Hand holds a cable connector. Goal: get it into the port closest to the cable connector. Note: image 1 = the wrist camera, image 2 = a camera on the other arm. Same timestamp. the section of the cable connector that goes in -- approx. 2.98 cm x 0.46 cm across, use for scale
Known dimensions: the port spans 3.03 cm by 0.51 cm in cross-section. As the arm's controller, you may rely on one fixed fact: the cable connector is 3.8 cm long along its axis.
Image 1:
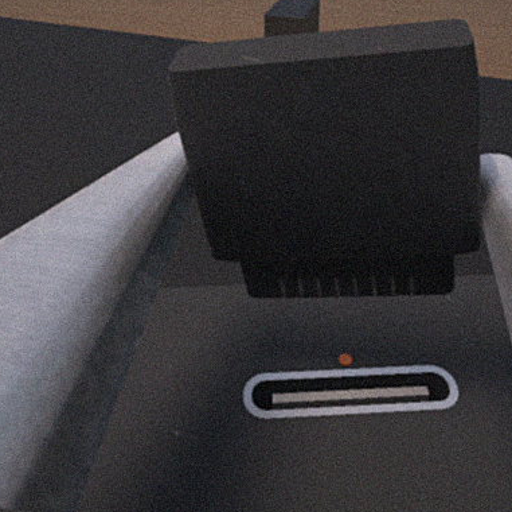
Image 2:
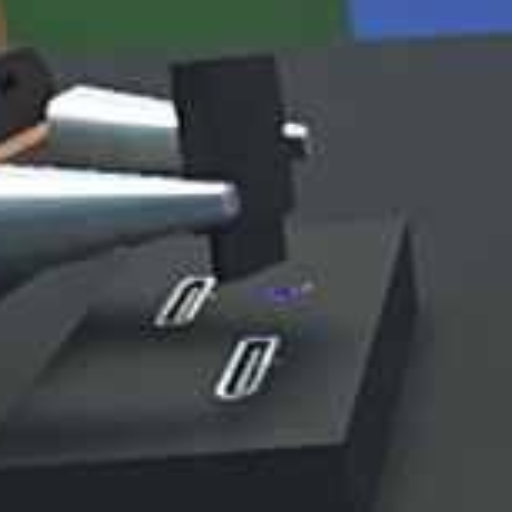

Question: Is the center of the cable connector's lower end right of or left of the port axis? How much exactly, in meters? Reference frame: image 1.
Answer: Left, 0.0017 m
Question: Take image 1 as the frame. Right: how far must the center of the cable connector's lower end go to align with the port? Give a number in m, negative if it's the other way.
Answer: 0.0017
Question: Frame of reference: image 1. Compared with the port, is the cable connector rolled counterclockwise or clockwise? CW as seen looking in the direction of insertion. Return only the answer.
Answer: Clockwise
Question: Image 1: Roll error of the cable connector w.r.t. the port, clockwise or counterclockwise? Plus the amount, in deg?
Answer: Clockwise, 10°
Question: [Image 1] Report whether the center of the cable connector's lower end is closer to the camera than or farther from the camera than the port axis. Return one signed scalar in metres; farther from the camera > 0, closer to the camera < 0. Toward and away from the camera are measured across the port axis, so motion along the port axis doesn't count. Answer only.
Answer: 0.0032
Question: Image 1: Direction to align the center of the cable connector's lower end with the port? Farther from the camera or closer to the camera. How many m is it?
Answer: Closer, 0.0032 m
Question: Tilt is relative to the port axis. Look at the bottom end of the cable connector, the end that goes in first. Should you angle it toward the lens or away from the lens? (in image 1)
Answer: toward
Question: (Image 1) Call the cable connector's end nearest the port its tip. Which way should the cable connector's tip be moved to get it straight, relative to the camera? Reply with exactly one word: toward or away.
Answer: toward
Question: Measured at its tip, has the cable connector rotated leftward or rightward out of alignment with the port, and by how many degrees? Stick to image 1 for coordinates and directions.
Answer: Rightward, 9°
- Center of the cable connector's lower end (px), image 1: (348, 285)
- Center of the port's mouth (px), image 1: (351, 390)
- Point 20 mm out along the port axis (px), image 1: (360, 291)
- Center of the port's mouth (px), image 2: (247, 365)
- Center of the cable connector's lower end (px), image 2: (253, 271)
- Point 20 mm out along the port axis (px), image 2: (231, 263)
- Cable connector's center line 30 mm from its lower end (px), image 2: (230, 104)
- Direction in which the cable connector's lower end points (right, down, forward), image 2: [0.12, 0.96, 0.27]
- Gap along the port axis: 0.0178 m
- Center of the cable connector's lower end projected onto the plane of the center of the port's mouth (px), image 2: (266, 362)
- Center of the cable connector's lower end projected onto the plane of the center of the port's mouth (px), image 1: (341, 371)
